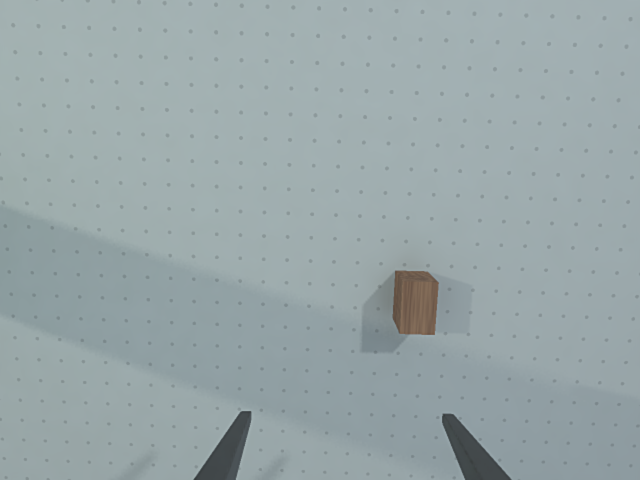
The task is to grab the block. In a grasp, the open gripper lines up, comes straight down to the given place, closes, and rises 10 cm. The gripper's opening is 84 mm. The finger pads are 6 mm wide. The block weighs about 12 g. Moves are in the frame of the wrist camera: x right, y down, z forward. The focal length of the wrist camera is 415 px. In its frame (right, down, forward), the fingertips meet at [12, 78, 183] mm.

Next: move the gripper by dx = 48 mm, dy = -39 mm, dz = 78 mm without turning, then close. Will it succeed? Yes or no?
Yes

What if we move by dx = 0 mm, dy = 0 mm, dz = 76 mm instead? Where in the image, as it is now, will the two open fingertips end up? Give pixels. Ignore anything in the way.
[271, 364] and [406, 365]

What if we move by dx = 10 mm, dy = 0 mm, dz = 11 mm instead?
[275, 405] and [455, 408]

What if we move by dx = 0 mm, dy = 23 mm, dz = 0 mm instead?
[251, 467] and [441, 470]

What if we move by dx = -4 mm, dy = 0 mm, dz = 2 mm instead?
[243, 413] and [432, 415]

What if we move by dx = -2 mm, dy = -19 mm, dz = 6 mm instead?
[249, 368] and [433, 370]
